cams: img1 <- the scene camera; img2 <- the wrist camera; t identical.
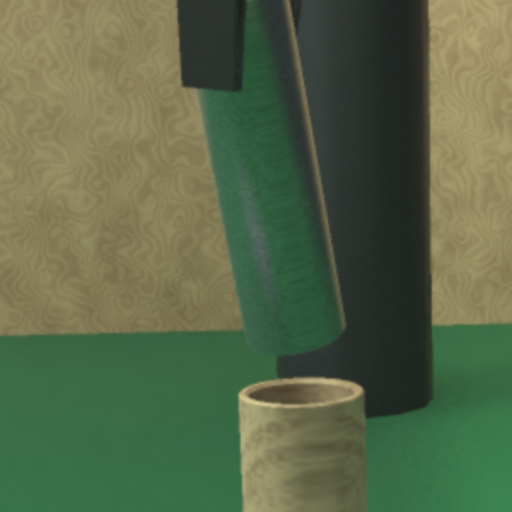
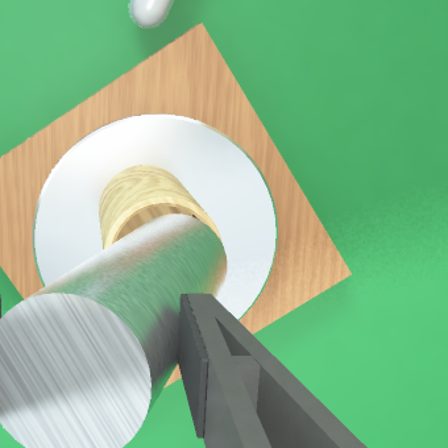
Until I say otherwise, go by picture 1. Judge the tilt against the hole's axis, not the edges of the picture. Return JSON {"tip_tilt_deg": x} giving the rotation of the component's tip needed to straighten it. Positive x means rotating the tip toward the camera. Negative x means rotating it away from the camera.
{"tip_tilt_deg": 15}

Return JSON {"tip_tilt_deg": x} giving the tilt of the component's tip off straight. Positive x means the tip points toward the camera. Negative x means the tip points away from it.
{"tip_tilt_deg": -15}

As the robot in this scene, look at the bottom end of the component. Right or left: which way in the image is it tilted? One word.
right

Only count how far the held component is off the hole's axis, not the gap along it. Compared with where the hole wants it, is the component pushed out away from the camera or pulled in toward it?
Pushed out

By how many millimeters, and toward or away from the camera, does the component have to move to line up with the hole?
1.7 mm toward the camera.

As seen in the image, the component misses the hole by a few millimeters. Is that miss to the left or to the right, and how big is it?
To the left, 0.9 mm

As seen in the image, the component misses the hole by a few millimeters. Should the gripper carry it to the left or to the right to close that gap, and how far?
To the right, 0.9 mm

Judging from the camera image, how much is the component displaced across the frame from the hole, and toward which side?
0.9 mm toward the left
